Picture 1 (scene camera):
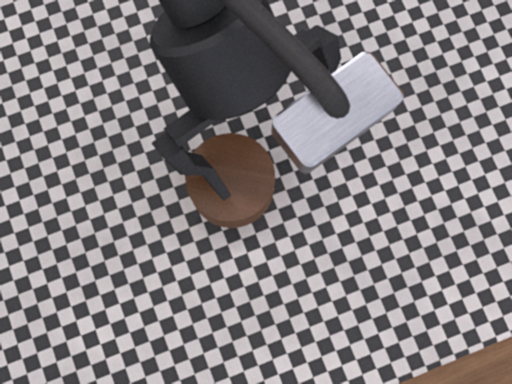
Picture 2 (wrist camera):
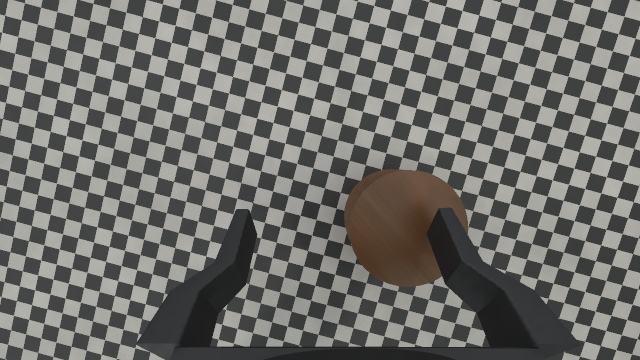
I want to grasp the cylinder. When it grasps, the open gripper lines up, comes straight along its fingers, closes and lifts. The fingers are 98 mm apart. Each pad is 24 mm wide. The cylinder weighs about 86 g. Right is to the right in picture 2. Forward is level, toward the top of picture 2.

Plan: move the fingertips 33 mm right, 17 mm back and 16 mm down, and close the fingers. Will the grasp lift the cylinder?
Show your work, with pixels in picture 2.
Open fingertips: [315, 244] and [474, 244]
Their height above the table: 31 mm
Way in: clear.
The fingers overlap it by 19 mm from their tips.
Width at the pads: 68 mm
Once gripped, the pads press on it about 5° from head-on.
Weight: about 86 g
Center of mass: [398, 221]
The pads can hold that.
Answer: Yes

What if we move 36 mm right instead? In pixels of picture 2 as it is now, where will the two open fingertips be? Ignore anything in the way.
[318, 223] and [497, 222]

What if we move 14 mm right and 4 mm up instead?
[277, 224] and [461, 223]

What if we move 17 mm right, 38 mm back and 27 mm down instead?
[291, 269] and [438, 269]

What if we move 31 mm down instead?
[266, 212] and [411, 211]

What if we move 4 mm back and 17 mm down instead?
[261, 223] and [419, 222]

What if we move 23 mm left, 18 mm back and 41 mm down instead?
[238, 234] and [373, 233]

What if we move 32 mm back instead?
[254, 279] and [430, 278]
